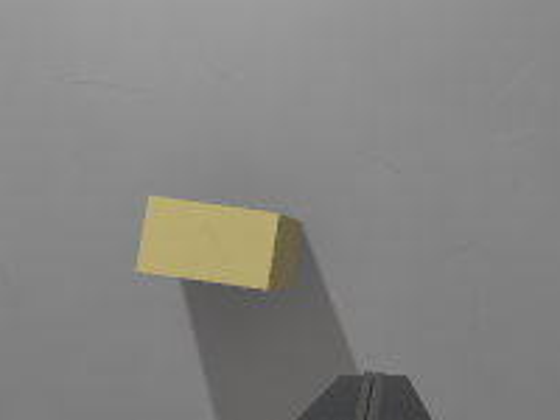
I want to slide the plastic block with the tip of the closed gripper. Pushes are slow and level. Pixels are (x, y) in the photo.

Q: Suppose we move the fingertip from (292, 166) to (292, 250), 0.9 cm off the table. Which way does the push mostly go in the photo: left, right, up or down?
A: down

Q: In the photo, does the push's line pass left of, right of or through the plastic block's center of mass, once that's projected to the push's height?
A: Right of it

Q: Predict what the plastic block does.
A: It slides, and turns clockwise by about 55° (seen from above).
